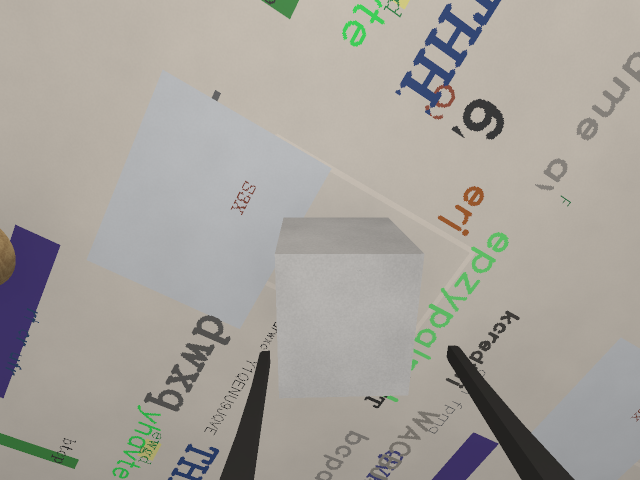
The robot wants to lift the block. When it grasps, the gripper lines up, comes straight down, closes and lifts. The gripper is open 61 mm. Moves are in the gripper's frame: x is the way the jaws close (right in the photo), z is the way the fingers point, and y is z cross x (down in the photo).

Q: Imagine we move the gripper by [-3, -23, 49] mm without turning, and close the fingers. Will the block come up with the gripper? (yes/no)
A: yes
